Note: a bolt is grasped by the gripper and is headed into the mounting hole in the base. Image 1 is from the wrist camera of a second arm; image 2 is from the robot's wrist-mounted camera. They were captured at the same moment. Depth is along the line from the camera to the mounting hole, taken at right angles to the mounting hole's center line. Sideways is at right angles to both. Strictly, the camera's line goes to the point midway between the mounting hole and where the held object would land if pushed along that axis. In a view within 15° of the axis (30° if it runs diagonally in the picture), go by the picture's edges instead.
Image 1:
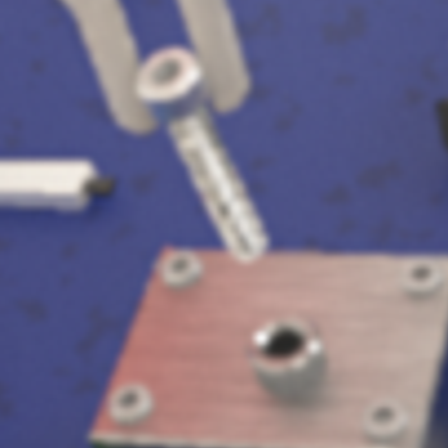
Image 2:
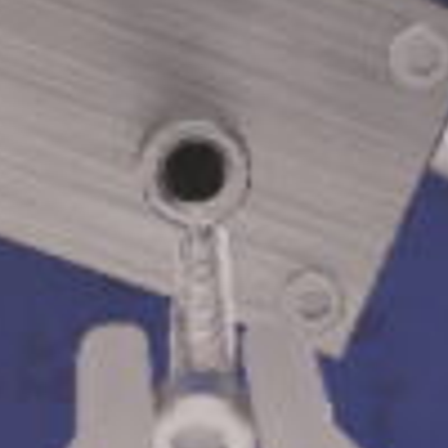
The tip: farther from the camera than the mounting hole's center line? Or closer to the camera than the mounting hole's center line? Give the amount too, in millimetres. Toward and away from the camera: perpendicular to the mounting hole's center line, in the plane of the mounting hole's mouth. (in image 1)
0 mm
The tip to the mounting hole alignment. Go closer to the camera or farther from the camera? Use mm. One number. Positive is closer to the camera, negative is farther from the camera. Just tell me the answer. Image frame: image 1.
0
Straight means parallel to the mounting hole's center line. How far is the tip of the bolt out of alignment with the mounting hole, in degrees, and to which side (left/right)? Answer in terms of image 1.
4 degrees, right
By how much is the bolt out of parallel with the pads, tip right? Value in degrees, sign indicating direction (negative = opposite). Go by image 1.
4
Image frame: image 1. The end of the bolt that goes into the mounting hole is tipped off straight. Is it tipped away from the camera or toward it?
away
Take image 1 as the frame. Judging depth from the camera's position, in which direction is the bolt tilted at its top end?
Toward the camera's position
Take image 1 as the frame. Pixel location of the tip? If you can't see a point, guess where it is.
(248, 246)
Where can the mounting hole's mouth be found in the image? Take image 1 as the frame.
(282, 340)
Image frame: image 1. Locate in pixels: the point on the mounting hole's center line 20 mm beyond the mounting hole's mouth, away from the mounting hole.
(248, 242)
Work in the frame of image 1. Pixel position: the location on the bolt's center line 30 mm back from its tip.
(176, 94)
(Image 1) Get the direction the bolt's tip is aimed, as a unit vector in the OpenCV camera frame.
[0.12, 0.53, 0.84]
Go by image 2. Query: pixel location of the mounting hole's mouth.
(195, 175)
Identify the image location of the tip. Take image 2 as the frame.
(206, 246)
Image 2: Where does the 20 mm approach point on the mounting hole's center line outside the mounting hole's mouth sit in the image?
(206, 243)
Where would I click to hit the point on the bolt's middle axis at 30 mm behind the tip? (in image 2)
(200, 420)
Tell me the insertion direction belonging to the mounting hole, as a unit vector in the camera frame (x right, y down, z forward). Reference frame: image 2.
[-0.01, -0.31, 0.95]
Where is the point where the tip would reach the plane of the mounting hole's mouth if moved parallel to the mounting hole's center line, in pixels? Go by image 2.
(195, 179)
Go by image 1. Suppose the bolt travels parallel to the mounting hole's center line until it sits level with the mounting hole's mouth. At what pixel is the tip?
(282, 342)
